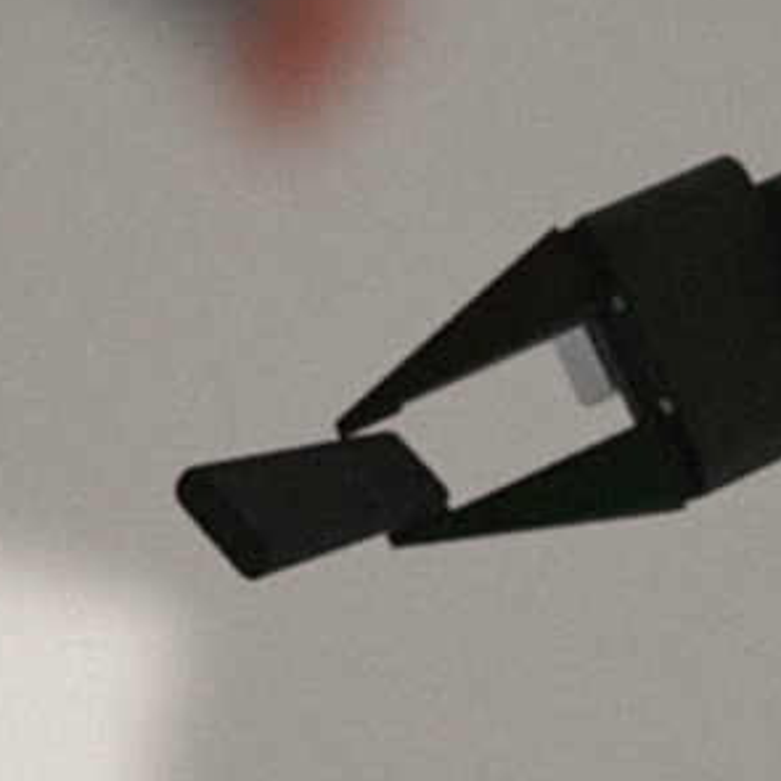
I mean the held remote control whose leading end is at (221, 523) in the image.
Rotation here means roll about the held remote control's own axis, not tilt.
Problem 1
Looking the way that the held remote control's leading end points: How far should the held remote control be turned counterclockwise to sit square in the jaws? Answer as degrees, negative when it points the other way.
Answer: +19
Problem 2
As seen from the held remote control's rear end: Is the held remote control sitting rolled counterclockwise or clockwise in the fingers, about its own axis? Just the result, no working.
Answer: clockwise
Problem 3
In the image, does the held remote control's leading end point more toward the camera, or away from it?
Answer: toward
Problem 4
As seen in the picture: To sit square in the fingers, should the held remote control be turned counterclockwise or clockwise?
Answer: clockwise
